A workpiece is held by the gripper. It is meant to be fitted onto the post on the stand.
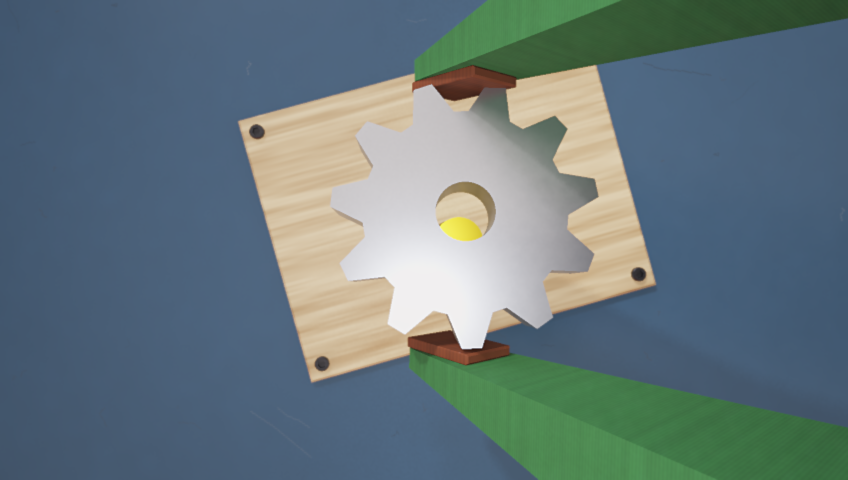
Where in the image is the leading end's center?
(460, 219)

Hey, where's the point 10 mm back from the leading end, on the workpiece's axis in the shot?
(464, 213)

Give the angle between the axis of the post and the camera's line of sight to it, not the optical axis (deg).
5

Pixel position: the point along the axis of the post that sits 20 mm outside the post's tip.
(467, 241)

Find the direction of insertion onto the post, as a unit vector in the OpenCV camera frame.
[-0.03, -0.01, 1.00]

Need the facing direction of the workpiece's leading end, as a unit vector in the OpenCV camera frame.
[-0.02, 0.10, 1.00]

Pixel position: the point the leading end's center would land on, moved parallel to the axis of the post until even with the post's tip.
(457, 220)

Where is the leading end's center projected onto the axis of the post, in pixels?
(462, 241)

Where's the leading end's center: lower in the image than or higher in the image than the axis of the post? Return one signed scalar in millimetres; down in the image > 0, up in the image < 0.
-5.4

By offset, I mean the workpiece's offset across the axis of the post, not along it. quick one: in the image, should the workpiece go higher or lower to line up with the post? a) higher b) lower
b

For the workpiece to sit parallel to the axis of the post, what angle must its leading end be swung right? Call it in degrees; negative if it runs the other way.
-1

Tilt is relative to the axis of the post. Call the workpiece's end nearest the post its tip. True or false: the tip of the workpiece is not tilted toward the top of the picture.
True

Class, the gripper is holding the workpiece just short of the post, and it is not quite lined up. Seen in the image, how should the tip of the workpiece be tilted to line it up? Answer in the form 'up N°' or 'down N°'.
up 6°
